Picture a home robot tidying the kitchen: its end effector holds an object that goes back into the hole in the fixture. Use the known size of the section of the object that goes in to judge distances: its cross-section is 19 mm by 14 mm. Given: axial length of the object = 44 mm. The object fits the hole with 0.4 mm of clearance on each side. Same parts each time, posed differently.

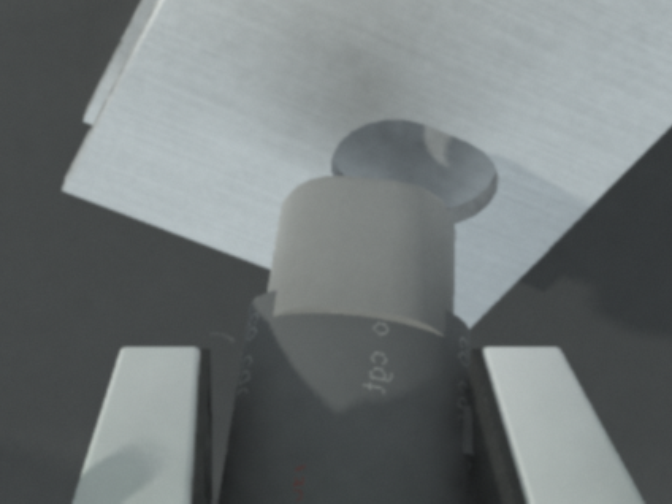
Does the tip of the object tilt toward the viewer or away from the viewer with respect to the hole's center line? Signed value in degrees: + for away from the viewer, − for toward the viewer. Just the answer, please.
-7
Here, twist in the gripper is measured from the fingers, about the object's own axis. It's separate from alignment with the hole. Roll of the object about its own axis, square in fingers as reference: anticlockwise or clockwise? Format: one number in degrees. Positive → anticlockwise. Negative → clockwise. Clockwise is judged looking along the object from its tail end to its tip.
2
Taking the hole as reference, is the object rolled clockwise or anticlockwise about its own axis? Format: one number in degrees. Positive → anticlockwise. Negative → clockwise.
25
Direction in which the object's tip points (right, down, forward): [0.15, -0.70, 0.70]

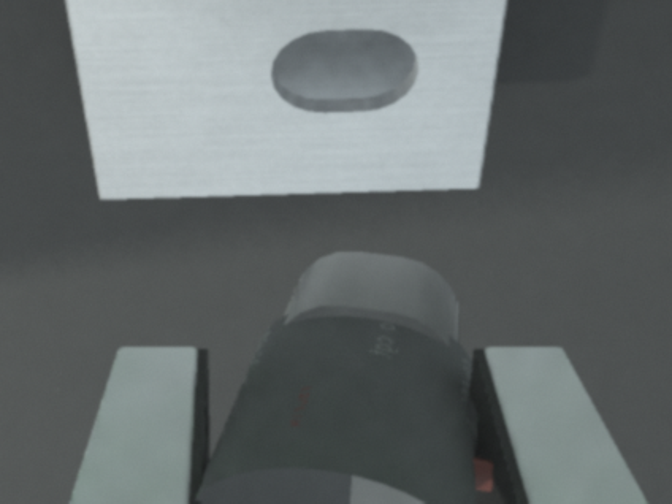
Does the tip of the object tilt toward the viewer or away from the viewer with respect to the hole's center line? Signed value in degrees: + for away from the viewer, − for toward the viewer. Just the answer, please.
31
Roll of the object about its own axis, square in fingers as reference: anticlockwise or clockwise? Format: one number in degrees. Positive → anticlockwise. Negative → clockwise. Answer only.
-3
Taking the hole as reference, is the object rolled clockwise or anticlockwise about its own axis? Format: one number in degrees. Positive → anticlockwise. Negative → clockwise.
-2
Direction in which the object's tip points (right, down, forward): [0.20, -0.16, 0.97]

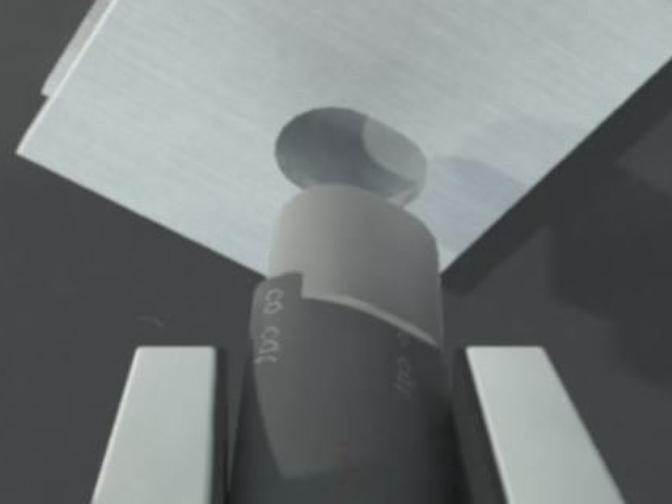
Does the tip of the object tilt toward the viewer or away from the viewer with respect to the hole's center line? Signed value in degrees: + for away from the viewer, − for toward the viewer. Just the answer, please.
0
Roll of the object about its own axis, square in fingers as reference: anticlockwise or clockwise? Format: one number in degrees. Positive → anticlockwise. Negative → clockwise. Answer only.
-29
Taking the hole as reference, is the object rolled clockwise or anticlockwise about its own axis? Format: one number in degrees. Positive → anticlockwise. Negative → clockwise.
1
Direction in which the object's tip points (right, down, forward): [0.11, -0.57, 0.82]

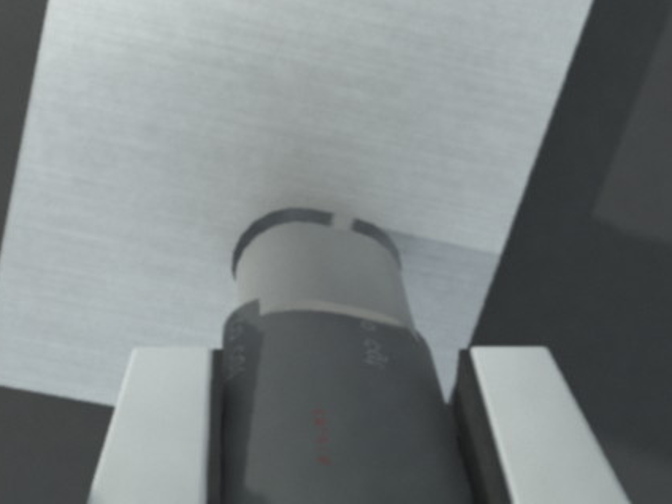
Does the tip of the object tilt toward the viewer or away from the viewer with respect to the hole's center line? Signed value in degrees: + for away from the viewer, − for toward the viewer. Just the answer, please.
0
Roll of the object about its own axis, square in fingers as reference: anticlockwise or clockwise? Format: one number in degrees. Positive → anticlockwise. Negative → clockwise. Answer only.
-14
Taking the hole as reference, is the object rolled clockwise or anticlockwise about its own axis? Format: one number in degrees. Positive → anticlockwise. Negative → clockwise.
0
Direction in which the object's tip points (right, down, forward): [-0.01, -0.34, 0.94]

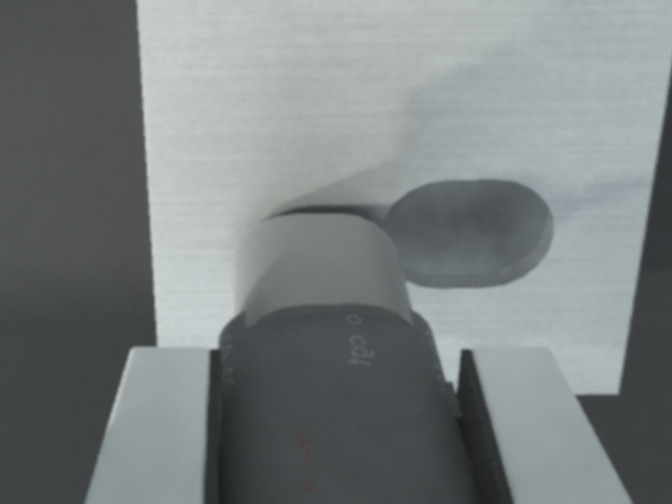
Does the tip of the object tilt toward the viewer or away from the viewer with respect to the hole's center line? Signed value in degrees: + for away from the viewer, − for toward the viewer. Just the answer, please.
0
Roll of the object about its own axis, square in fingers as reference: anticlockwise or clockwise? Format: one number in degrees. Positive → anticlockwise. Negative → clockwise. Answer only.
0
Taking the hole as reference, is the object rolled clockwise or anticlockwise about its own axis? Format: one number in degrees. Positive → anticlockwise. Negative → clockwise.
-1
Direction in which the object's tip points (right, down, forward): [-0.03, -0.42, 0.91]

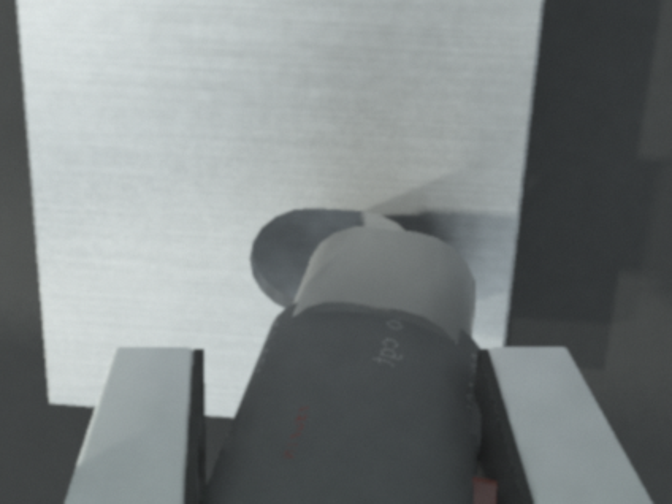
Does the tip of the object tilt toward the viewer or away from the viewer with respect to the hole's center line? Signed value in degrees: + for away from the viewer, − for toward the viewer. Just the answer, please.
3
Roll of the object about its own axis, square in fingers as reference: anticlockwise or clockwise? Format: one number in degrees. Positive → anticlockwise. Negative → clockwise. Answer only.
-1
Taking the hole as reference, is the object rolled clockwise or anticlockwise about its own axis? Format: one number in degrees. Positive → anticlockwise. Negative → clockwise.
0
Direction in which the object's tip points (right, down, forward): [0.25, -0.32, 0.91]

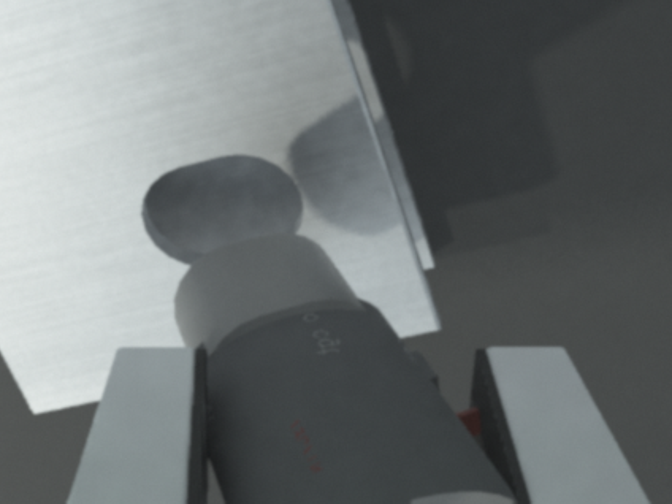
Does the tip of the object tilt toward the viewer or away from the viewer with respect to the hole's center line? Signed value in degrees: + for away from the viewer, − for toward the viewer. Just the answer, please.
12
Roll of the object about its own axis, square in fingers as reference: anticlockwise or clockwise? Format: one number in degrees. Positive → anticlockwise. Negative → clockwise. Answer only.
9
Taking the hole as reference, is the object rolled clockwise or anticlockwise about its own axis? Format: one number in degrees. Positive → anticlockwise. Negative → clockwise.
-11
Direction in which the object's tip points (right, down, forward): [-0.25, -0.27, 0.93]

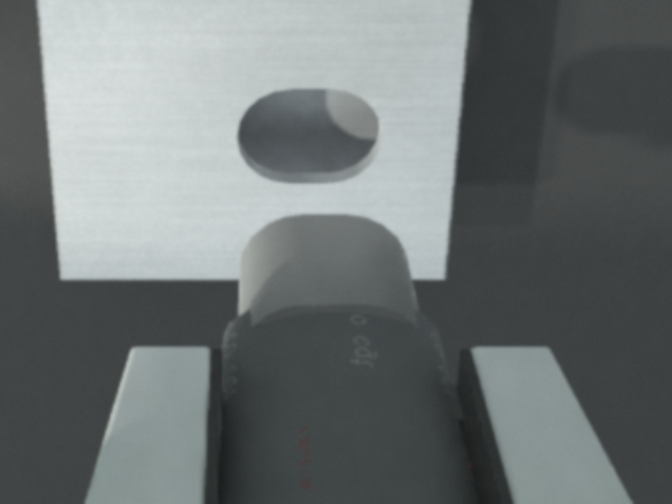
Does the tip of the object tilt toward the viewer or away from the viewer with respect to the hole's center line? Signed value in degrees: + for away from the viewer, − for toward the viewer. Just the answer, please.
0
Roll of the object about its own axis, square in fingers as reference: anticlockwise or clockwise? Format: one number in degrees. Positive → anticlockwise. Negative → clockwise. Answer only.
0
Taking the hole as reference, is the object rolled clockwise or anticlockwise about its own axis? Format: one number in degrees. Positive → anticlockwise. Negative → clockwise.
0
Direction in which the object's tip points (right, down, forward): [0.00, -0.41, 0.91]
